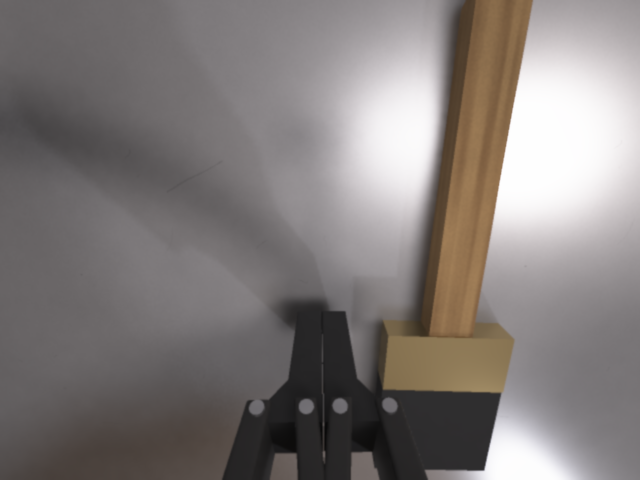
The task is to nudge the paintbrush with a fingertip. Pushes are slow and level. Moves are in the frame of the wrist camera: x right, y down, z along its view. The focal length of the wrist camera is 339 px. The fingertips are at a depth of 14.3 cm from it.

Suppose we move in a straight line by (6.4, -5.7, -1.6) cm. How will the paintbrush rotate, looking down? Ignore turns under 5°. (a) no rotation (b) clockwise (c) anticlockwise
b

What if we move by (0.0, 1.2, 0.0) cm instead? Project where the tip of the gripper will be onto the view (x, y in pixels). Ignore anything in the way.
(321, 357)

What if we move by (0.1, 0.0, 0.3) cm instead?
(323, 327)

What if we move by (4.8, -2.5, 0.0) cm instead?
(434, 270)

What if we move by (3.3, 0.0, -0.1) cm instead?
(399, 330)
